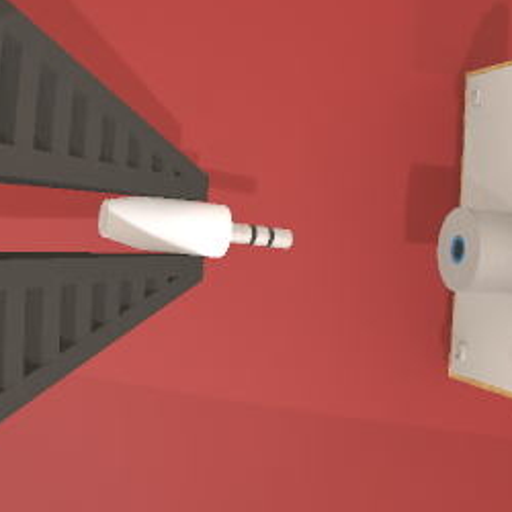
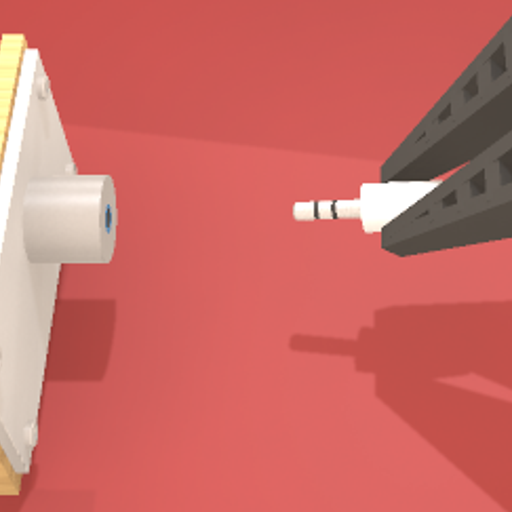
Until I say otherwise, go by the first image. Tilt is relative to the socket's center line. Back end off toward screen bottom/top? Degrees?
Toward screen top, 3°
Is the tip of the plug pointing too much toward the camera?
No
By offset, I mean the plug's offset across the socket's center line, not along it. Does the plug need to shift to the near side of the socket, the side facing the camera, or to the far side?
far
